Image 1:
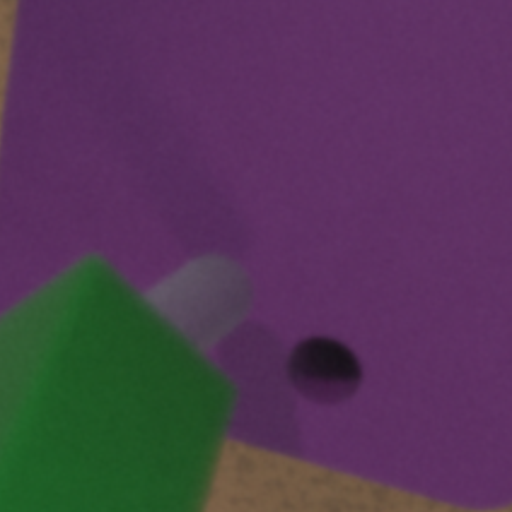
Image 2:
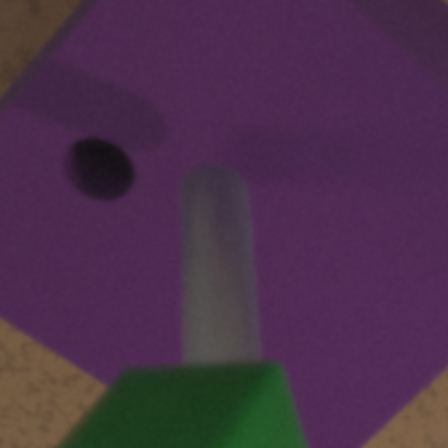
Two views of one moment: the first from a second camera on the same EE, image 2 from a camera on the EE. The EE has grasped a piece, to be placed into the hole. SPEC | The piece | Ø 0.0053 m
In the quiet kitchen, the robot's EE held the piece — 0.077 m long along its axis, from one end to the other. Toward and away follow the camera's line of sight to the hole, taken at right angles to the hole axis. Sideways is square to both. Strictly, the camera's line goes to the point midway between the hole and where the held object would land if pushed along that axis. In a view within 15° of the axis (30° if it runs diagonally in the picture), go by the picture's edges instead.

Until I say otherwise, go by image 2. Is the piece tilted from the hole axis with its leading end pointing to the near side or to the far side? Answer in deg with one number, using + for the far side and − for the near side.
-1
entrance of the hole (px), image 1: (324, 371)
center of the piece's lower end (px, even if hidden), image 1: (218, 290)
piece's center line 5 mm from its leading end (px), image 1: (197, 306)
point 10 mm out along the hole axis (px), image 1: (289, 431)
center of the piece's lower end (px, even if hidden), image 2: (214, 188)
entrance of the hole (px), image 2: (99, 169)
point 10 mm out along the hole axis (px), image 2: (73, 221)
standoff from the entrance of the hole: 5 mm
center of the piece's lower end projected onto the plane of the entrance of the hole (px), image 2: (223, 161)
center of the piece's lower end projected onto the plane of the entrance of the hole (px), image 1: (240, 261)
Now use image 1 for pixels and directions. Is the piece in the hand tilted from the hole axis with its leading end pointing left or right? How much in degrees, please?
2° left
